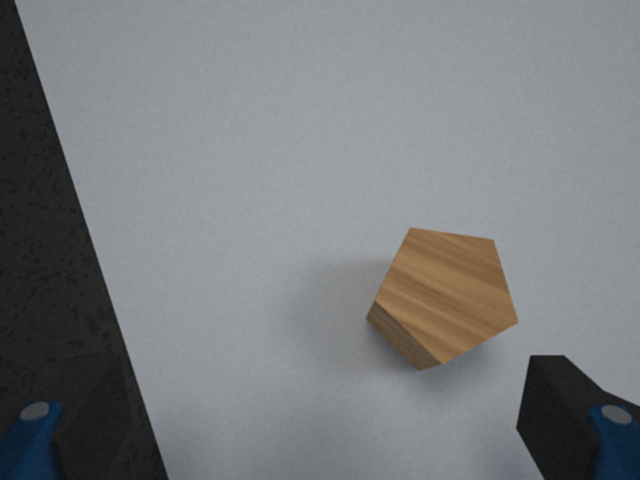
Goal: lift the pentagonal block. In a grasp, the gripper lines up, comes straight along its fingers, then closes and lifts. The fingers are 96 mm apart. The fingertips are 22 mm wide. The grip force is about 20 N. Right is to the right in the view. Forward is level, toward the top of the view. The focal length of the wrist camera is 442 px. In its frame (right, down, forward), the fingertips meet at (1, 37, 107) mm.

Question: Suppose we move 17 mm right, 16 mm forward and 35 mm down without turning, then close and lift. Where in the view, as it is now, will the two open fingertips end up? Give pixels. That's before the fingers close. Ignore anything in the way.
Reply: (229, 341) and (521, 343)

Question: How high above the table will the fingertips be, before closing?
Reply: 13 mm

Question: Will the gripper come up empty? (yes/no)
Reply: no

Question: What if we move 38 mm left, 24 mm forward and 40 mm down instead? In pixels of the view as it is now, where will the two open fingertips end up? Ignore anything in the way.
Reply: (77, 319) and (353, 320)

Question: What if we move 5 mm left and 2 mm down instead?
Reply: (108, 391) and (496, 393)

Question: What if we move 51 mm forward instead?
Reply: (153, 199) and (494, 199)

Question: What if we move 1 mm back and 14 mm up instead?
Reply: (99, 394) and (550, 397)
